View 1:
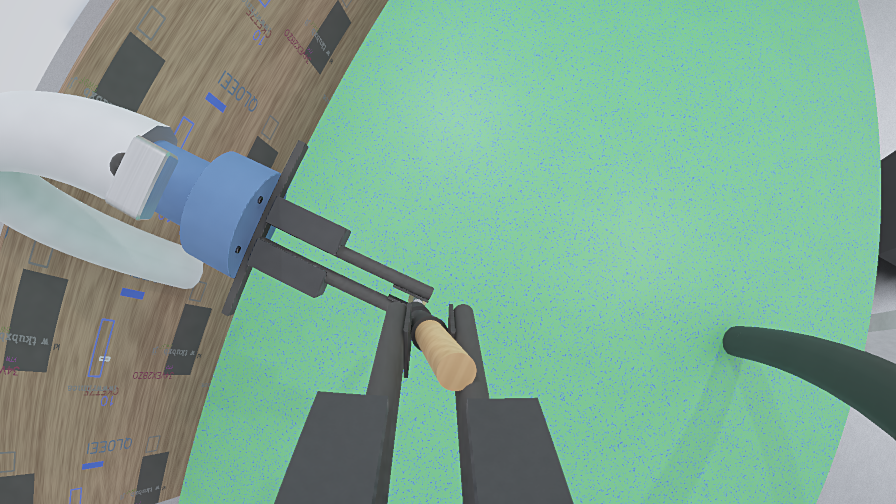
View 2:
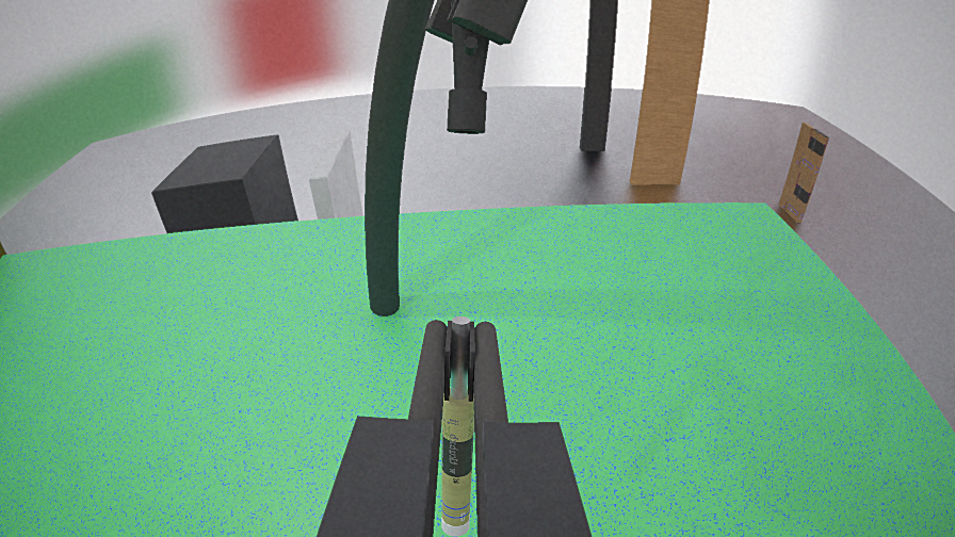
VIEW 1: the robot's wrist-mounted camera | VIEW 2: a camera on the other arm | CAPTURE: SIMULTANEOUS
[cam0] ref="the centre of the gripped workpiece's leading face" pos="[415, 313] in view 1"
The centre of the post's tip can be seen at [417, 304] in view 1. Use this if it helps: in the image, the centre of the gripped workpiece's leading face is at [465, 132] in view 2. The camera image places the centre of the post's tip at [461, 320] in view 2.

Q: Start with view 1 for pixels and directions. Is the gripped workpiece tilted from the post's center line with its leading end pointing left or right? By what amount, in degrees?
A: left, 8°

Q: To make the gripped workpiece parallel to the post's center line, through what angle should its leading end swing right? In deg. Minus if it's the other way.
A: 8

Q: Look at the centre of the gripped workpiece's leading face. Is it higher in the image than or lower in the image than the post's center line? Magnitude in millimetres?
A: higher, 1.2 mm
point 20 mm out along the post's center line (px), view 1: [417, 307]
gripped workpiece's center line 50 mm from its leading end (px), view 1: [432, 338]
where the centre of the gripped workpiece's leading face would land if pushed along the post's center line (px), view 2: [459, 322]
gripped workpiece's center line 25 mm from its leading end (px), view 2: [470, 55]
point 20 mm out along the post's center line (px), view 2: [462, 267]
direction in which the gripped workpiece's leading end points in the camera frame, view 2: [-0.05, 0.98, 0.18]
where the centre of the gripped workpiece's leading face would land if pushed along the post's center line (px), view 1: [415, 302]

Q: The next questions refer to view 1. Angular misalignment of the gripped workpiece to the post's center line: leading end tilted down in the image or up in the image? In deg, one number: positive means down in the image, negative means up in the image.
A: -4

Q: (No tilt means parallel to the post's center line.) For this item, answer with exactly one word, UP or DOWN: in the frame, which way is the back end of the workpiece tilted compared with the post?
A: DOWN

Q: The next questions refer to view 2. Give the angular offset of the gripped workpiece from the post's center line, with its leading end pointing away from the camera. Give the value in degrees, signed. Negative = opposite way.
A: -9

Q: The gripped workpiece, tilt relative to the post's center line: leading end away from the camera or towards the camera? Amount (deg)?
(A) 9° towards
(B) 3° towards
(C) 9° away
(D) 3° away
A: A
